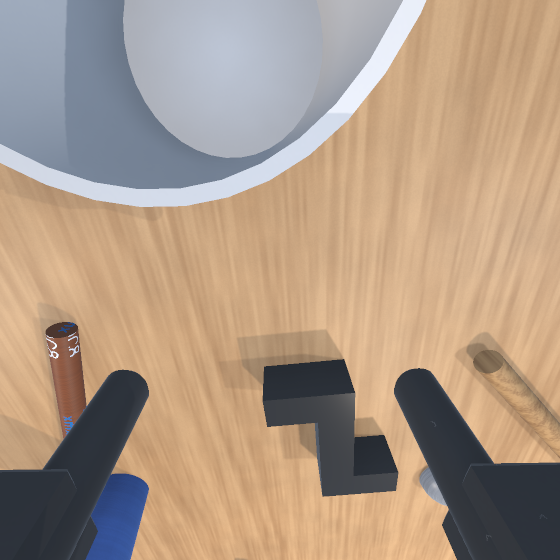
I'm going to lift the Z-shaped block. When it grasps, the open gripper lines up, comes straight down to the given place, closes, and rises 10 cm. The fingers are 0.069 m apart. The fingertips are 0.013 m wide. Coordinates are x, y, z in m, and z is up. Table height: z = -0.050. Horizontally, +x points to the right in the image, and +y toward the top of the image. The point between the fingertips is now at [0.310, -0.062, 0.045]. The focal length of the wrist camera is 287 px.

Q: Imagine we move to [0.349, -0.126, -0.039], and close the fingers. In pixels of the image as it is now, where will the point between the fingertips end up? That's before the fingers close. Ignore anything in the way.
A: [333, 358]

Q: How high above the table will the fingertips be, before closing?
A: 0.011 m

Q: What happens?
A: The fingers miss it, and close on air.
